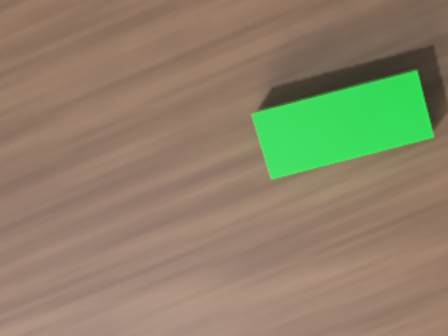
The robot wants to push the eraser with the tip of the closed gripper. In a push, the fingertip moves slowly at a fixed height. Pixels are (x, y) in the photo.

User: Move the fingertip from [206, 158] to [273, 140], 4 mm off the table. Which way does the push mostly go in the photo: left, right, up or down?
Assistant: right

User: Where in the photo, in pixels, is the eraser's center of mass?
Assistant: [344, 123]

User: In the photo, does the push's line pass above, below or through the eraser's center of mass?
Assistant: Through it

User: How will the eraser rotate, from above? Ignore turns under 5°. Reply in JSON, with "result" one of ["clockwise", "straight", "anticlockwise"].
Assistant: {"result": "straight"}
